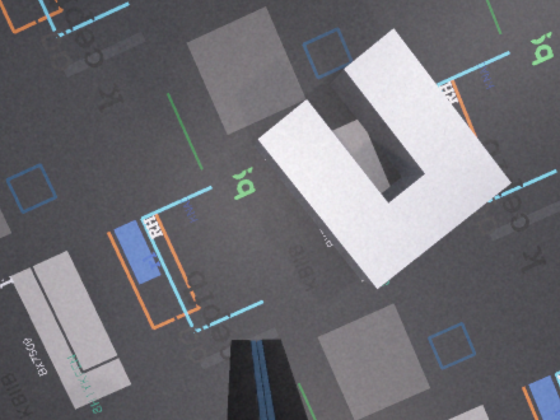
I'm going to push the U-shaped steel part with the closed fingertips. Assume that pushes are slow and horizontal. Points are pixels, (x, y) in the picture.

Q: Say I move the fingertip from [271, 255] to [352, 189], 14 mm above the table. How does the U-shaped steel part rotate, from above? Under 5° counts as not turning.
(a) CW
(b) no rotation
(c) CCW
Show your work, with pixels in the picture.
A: In the picture, it goes mostly right.
The center of mass is at [379, 168].
The push's line passes through the center of mass.
Pushing right, through the center of mass, slides it with almost no turn.
Answer: b
